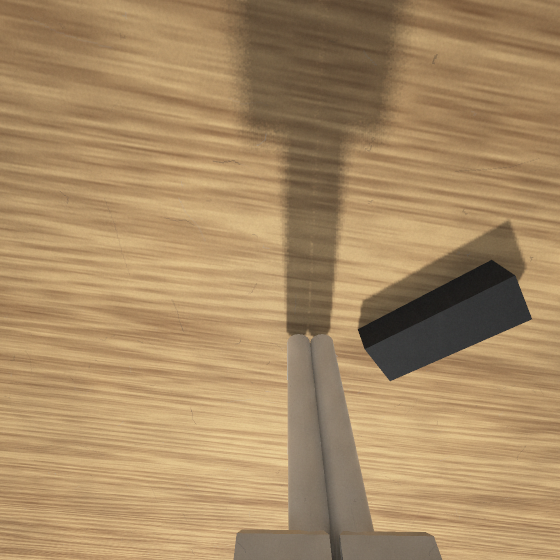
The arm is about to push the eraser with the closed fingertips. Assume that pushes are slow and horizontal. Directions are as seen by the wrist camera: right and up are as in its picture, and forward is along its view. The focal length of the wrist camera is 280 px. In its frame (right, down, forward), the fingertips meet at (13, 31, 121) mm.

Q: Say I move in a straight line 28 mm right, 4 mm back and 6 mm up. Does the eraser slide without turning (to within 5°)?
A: Yes

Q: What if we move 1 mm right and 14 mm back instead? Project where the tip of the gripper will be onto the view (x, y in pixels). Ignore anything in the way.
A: (315, 361)
